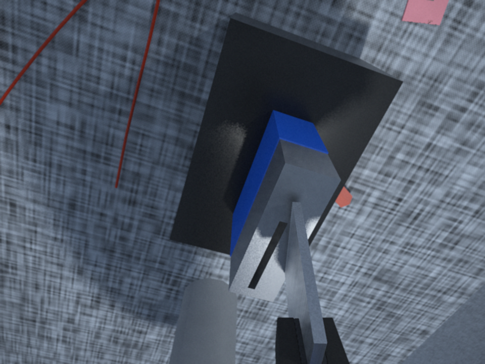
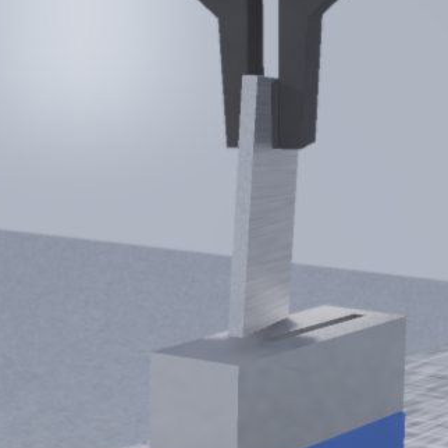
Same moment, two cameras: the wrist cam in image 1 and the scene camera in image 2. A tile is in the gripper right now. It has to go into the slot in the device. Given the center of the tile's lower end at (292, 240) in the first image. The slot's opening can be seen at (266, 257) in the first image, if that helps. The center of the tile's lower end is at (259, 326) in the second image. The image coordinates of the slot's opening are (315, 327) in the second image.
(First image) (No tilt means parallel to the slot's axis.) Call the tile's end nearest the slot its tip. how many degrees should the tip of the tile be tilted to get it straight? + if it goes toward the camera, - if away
-3°
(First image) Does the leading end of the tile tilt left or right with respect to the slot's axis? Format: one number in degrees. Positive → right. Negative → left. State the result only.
2
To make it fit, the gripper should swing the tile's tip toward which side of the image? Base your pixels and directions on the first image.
Left
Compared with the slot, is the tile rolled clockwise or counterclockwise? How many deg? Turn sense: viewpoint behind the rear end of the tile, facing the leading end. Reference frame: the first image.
Counterclockwise, 18 deg
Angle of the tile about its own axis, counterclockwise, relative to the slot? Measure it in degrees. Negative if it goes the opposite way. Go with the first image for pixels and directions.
18
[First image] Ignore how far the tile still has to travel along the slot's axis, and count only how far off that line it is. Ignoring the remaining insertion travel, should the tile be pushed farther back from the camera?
Yes.
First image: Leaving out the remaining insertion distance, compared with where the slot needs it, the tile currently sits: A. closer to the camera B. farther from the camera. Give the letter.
A
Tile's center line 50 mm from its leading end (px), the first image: (303, 332)
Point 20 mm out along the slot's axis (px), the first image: (268, 286)
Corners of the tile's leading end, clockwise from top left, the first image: (292, 201), (300, 201), (291, 273), (284, 273)
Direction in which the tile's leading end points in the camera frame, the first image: [0.04, -0.55, 0.83]
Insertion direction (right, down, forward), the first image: [0.02, -0.50, 0.87]
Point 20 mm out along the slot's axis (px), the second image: (317, 257)
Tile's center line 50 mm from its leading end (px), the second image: (270, 145)
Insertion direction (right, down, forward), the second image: [0.00, 0.98, 0.19]
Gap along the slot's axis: 1.8 mm
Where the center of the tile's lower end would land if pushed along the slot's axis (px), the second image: (259, 332)
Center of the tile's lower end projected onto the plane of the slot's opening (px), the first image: (291, 238)
